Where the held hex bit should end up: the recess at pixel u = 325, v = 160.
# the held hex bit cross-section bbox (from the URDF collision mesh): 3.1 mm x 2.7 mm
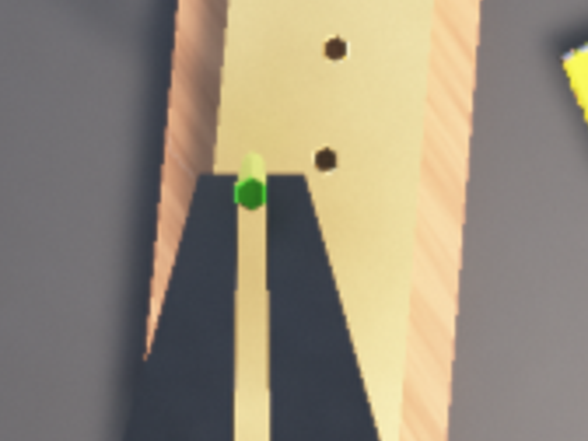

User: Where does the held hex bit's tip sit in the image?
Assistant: (252, 163)
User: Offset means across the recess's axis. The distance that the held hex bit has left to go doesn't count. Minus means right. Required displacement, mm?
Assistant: -10.4 mm
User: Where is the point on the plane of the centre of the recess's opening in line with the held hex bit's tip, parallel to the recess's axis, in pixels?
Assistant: (252, 157)
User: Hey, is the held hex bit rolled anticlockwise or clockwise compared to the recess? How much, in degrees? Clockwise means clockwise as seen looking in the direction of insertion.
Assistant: Unclear from this view: probably between 12° clockwise and 25° anticlockwise. I'd look again from closer, or from another side.
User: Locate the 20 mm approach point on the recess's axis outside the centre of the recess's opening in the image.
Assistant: (337, 183)
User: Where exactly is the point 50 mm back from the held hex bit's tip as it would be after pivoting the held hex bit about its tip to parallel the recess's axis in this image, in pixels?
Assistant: (252, 244)
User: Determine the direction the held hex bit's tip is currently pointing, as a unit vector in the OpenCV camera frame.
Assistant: [0.00, 0.14, 0.99]
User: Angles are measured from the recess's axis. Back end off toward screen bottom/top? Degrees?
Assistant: Toward screen top, 5°
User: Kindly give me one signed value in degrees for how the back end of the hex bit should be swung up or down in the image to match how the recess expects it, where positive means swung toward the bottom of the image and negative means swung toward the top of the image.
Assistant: +5°
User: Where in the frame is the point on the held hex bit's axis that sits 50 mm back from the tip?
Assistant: (251, 193)
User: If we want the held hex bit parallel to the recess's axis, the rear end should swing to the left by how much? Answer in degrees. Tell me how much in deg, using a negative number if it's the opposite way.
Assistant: 0
